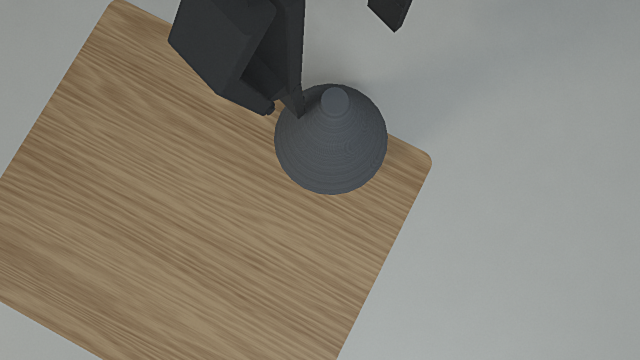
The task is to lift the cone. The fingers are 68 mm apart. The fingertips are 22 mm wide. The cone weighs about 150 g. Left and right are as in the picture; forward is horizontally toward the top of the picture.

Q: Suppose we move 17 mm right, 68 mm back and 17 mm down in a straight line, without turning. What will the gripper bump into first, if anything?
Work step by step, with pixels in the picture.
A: Path of the gripper's tip: [337, 58] to [366, 181]
Height above the table: 64 mm to 47 mm
After 1 mm, a finger hits the cone at [306, 114].
Answer: The cone
